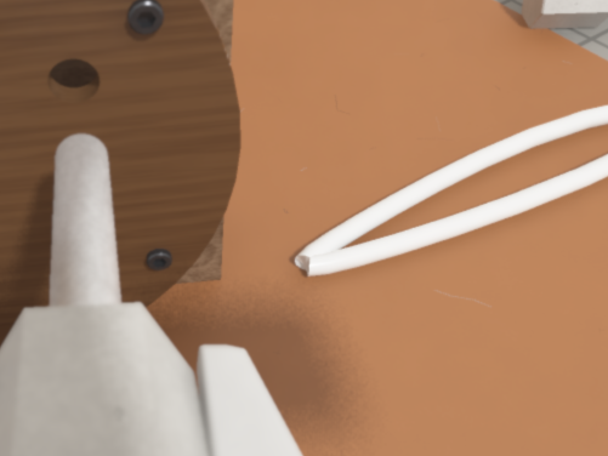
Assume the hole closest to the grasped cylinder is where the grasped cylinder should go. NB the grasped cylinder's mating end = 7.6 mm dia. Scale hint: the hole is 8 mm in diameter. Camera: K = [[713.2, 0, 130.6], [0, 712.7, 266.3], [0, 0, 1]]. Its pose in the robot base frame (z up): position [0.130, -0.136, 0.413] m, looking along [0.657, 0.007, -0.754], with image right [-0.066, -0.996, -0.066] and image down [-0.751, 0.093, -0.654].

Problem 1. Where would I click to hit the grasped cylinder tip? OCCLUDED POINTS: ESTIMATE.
(81, 156)
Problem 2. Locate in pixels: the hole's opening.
(73, 81)
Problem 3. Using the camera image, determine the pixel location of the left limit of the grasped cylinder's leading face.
(59, 156)
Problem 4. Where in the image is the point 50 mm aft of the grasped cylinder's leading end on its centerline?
(88, 412)
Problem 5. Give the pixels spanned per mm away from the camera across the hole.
5.6
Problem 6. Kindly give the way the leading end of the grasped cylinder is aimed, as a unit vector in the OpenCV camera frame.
[-0.07, -0.58, 0.81]
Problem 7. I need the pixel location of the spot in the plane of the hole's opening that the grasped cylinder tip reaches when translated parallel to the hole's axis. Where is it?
(79, 99)
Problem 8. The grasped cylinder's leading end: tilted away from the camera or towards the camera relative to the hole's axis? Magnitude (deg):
Away, 13 degrees
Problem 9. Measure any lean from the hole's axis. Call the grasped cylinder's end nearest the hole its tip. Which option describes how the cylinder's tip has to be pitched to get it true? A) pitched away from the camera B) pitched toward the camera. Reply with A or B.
B
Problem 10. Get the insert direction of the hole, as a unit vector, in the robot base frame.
[1.00, 0.00, 0.00]
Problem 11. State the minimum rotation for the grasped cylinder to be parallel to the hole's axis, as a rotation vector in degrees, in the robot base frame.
[0, -13, -1]
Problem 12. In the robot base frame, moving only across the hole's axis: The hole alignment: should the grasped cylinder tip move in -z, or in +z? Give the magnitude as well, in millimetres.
+z, 3.4 mm
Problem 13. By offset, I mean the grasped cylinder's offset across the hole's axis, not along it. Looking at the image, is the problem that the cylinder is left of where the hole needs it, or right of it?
It's right of it.
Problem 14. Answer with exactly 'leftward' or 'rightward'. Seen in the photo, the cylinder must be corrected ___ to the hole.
leftward
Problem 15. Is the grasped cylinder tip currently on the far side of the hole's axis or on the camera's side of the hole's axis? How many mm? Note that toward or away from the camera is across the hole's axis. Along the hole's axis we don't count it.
Far side, 3.4 mm
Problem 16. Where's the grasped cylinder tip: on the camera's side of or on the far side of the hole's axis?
Far side
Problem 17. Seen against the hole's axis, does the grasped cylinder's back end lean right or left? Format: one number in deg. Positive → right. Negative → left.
0
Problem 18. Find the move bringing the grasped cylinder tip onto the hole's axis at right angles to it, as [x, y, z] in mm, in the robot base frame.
[0.0, 0.5, 3.4]
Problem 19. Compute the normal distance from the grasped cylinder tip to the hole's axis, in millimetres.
3.5 mm
